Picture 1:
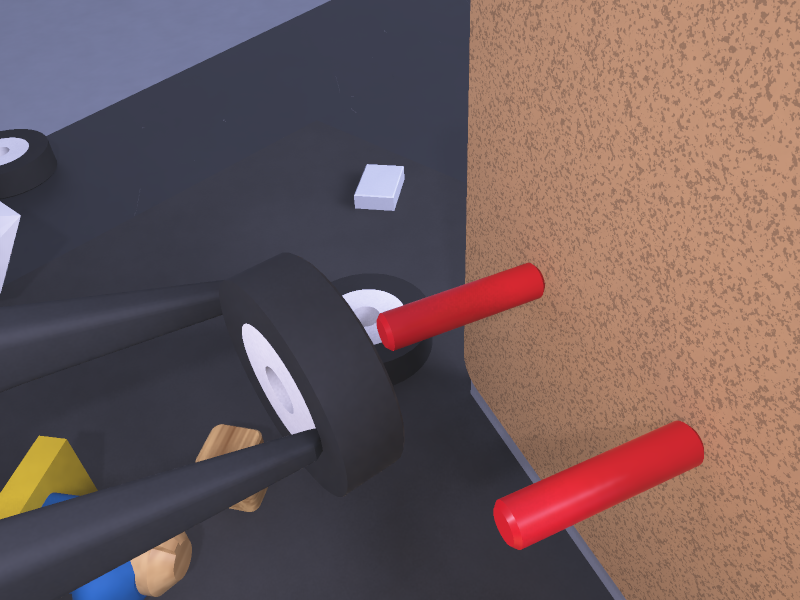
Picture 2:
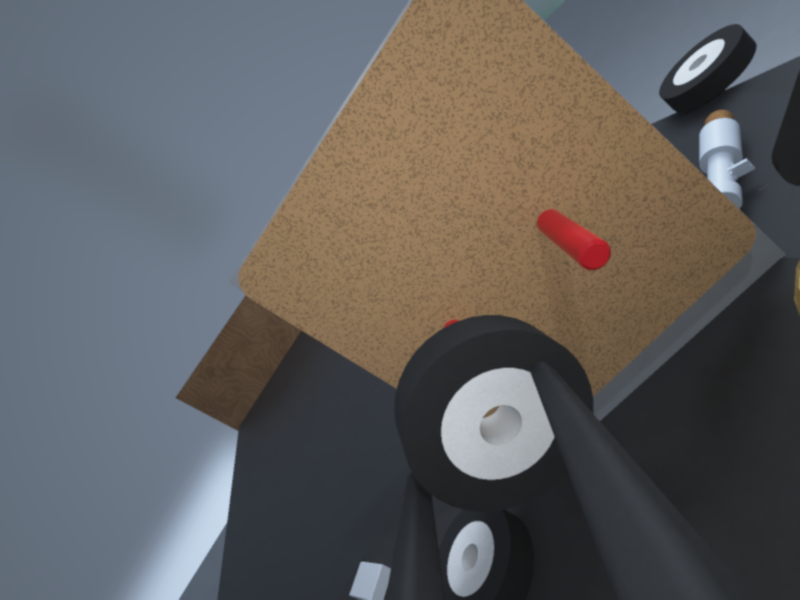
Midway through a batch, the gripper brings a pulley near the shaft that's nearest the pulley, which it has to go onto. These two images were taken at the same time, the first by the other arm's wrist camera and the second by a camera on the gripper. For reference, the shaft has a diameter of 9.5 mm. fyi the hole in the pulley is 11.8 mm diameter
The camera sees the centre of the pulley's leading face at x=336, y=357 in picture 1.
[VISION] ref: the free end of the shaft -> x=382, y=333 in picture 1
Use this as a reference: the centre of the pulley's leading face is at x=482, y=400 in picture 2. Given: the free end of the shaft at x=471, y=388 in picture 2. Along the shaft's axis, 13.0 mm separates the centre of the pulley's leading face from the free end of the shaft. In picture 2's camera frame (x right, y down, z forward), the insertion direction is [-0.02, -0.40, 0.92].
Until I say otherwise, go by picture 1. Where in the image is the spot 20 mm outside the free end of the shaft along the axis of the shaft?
x=302, y=361
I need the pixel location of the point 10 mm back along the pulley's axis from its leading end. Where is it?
x=298, y=379
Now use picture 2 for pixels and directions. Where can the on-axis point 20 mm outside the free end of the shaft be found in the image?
x=482, y=428
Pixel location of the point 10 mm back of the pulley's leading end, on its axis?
x=494, y=416
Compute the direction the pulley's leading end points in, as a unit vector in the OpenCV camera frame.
[-0.16, -0.24, 0.96]
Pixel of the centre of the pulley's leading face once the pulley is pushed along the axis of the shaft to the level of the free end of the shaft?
x=474, y=376
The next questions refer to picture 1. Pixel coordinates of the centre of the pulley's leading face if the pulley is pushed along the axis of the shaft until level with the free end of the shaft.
x=389, y=339
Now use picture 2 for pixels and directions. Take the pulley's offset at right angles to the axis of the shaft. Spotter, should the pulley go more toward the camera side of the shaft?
No
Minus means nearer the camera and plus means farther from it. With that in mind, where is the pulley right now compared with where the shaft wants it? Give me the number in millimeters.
-4.2 mm
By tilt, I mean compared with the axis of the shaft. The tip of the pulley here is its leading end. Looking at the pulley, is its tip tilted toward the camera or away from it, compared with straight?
away
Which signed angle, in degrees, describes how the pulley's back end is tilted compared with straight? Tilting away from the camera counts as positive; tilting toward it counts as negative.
-6°
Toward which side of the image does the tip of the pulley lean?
Left
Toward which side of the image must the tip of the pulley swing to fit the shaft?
Right
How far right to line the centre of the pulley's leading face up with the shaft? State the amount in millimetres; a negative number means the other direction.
-2.3
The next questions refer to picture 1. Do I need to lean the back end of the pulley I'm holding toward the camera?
No.
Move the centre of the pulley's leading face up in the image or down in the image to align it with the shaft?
Up
